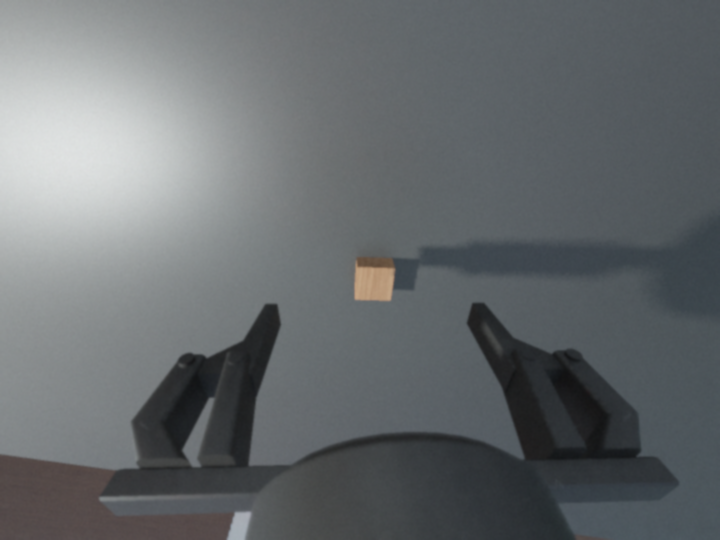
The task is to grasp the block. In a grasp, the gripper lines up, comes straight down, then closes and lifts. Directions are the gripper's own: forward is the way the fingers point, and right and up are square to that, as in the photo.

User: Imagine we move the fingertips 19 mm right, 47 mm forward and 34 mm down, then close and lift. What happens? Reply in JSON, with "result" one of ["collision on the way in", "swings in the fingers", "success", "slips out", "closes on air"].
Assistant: {"result": "closes on air"}

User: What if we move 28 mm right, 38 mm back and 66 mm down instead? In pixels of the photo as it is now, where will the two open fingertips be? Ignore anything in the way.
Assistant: (344, 491) and (531, 486)

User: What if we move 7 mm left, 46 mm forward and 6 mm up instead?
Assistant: (285, 253) and (430, 253)

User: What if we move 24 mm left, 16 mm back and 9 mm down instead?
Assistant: (211, 359) and (421, 357)

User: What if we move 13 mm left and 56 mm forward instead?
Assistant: (278, 255) and (413, 255)

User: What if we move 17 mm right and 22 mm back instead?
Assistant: (313, 354) and (537, 351)

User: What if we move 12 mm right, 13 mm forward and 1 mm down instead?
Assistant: (312, 297) and (484, 296)
